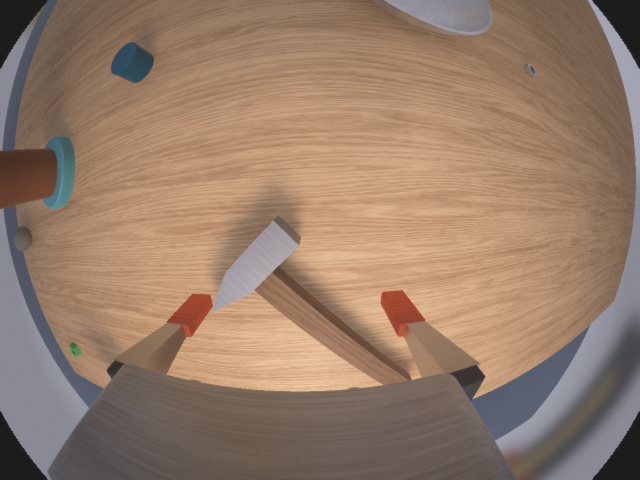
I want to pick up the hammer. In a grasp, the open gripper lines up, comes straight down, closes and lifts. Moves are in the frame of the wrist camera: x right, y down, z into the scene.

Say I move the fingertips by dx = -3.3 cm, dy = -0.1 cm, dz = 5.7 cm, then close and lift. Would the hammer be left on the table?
No

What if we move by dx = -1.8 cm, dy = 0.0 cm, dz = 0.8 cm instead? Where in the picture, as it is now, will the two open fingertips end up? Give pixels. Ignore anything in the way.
(190, 294) and (340, 295)

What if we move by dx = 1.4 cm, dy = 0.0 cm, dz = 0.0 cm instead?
(237, 302) and (406, 296)

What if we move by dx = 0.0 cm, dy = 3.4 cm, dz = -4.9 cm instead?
(172, 417) and (405, 425)

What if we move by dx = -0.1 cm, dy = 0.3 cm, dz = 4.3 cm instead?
(239, 288) and (361, 286)

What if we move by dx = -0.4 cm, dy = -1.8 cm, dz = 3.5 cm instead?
(230, 259) and (360, 255)

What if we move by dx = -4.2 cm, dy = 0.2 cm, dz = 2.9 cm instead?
(178, 287) and (297, 290)

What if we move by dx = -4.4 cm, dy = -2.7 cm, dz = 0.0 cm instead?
(145, 244) and (286, 240)

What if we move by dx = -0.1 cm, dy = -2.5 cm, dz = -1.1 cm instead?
(196, 251) and (387, 246)
